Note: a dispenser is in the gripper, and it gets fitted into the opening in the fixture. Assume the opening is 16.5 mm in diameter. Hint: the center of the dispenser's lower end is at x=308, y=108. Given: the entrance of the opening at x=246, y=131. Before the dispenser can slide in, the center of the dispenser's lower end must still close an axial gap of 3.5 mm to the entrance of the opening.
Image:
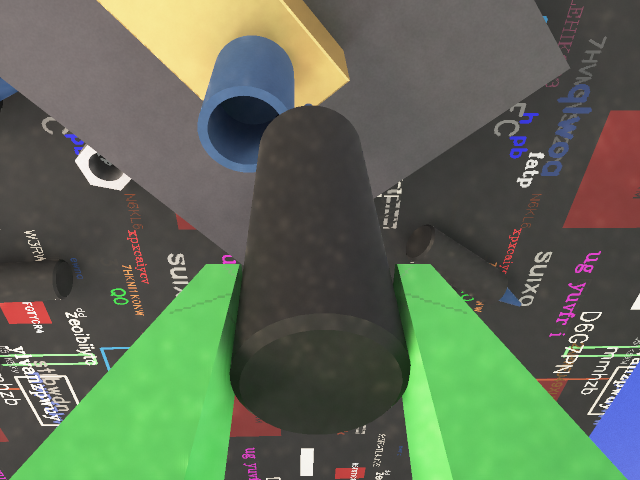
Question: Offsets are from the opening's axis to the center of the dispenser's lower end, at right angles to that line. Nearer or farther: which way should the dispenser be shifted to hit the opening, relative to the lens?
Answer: Farther
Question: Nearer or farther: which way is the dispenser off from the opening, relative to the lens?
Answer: Nearer
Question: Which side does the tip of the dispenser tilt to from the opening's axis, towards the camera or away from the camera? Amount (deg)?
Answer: Away, 3°
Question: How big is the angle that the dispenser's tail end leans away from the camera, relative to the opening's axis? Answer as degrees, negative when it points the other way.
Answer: -3
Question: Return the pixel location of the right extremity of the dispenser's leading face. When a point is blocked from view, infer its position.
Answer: x=313, y=108
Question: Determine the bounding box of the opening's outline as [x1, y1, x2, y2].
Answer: [207, 95, 284, 164]
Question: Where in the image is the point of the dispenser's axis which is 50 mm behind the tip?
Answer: x=315, y=264
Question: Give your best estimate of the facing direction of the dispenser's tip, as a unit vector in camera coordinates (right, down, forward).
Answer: [-0.03, -0.58, 0.81]
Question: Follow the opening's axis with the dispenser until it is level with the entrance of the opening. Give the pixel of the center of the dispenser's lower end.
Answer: x=307, y=100
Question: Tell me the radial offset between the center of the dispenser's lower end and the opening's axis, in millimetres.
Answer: 15 mm
